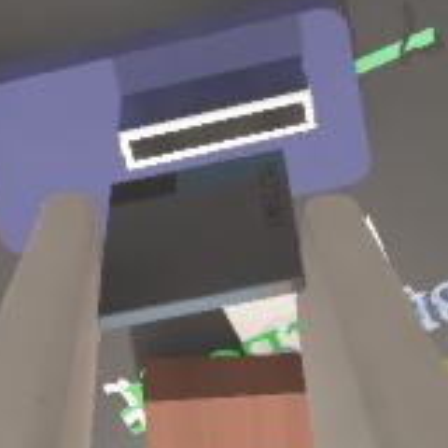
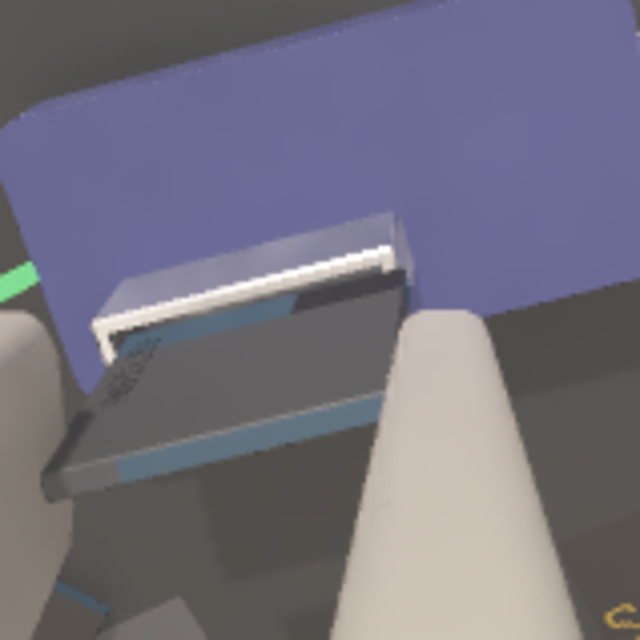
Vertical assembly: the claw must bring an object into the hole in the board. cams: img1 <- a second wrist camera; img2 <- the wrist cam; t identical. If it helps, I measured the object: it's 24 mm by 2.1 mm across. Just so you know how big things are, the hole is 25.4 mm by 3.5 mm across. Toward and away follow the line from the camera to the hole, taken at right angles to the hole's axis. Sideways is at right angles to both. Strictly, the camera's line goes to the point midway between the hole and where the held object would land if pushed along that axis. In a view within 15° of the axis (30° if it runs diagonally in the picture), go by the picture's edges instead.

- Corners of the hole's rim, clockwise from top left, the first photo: (127, 140), (303, 100), (307, 123), (133, 162)

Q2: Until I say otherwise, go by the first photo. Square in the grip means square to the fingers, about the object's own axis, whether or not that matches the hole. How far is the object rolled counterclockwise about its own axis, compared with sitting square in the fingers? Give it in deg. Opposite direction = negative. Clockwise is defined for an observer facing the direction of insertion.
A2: 14
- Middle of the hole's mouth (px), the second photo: (248, 317)

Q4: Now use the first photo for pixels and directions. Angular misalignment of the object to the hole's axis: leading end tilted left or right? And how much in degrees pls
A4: Right, 1 deg
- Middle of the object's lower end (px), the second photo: (269, 312)
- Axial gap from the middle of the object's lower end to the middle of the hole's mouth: 7.3 mm

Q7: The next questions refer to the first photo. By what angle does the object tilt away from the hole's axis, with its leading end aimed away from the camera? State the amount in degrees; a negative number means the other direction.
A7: -1
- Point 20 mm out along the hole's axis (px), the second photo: (215, 394)
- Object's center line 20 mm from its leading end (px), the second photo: (239, 388)
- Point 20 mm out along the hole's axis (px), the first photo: (222, 198)
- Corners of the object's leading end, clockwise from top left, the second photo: (129, 334), (404, 265), (411, 289), (137, 357)

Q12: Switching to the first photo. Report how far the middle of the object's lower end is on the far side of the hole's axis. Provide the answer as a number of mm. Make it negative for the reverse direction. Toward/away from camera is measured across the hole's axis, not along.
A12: 2.5

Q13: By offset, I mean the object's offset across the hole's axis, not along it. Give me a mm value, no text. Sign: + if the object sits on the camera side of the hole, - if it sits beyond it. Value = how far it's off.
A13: -2.5

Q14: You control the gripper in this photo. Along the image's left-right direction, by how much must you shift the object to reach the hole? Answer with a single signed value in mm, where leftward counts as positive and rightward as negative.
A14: -3.0 mm

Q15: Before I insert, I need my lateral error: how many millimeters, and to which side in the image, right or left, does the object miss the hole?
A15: 3.0 mm, left
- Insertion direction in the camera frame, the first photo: [-0.01, -0.51, 0.86]
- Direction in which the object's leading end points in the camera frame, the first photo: [0.00, -0.53, 0.85]
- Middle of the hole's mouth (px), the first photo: (217, 132)
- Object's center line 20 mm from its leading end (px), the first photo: (199, 248)
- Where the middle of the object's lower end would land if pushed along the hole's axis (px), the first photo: (196, 149)
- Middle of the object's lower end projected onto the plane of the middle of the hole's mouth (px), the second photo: (279, 287)
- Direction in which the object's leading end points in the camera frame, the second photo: [-0.02, -0.35, 0.94]
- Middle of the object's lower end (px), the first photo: (197, 172)

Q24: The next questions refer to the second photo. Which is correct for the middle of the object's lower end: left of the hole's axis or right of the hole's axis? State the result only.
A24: Right

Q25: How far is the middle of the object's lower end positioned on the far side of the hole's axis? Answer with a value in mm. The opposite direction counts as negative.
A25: -3.6

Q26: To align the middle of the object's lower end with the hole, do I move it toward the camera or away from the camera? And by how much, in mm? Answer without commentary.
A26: Away, 3.6 mm
